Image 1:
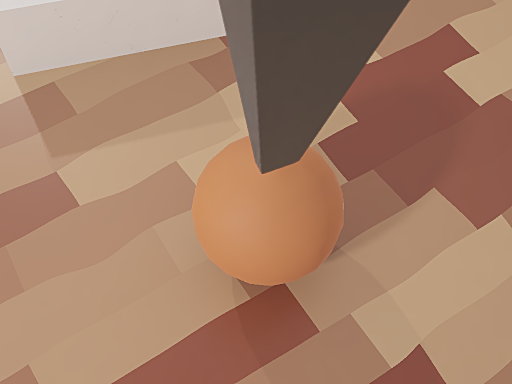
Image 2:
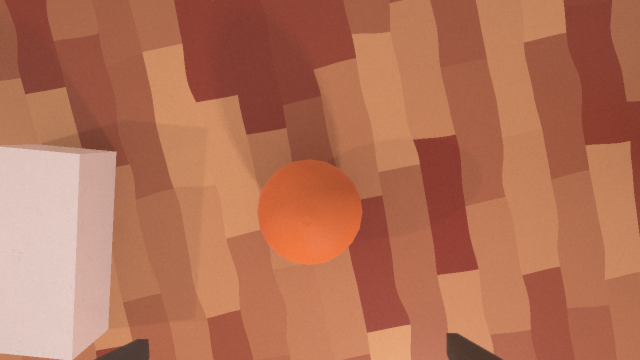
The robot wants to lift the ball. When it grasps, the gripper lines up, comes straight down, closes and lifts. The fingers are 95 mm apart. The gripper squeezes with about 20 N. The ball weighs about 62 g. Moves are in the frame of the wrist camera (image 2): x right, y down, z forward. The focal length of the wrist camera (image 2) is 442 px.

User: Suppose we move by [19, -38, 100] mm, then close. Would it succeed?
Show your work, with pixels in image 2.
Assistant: Open fingertips: [253, 209] and [427, 204]
Their height above the table: 35 mm
Way in: clear.
The fingers overlap it by 23 mm from their tips.
Width at the pads: 56 mm
Once gripped, the pads press on it about 10° from head-on.
Weight: about 62 g
Center of mass: [309, 211], 3 mm horizontally from the middle of where it's gripped
The pads can hold that.
Answer: Yes.

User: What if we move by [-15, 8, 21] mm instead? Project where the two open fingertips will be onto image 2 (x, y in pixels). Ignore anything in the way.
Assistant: [130, 349] and [388, 344]

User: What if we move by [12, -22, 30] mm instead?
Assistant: [210, 262] and [455, 256]
